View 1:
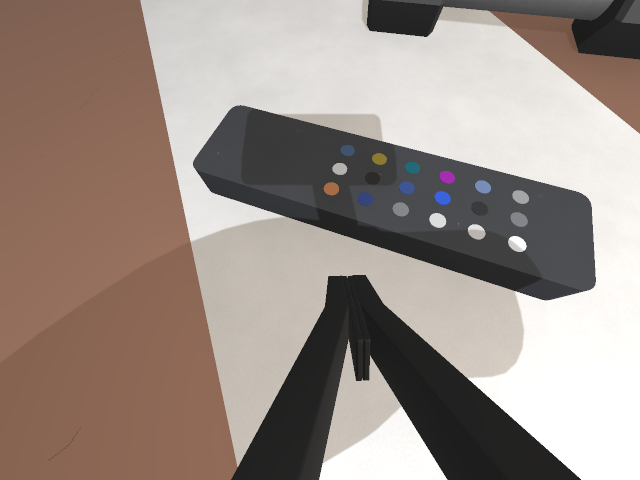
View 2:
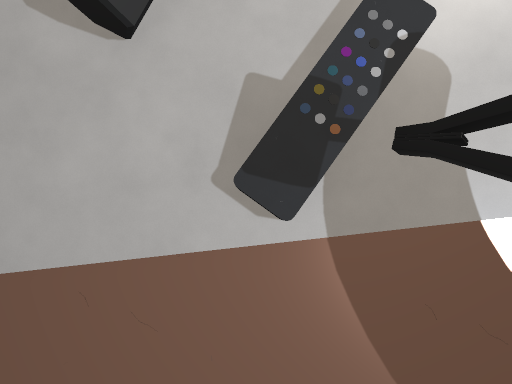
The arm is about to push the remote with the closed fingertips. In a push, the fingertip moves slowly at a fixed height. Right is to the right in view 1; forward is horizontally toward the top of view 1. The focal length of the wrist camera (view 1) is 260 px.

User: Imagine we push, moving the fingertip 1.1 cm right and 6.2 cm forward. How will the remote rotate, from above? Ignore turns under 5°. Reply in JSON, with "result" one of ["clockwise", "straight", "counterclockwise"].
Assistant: {"result": "clockwise"}

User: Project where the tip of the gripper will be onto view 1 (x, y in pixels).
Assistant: (363, 170)

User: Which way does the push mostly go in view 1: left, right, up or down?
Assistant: up

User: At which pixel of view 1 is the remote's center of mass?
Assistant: (377, 192)

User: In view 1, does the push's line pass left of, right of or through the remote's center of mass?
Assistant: Left of it
